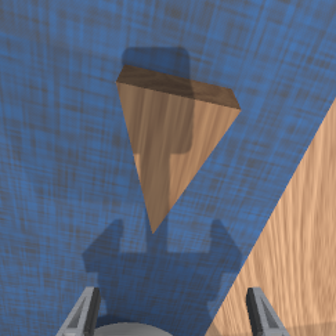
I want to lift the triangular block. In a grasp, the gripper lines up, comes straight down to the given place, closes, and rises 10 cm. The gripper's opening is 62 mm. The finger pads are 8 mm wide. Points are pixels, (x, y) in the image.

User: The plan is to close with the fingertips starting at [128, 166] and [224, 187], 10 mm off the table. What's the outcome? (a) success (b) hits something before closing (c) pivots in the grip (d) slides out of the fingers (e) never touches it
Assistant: a
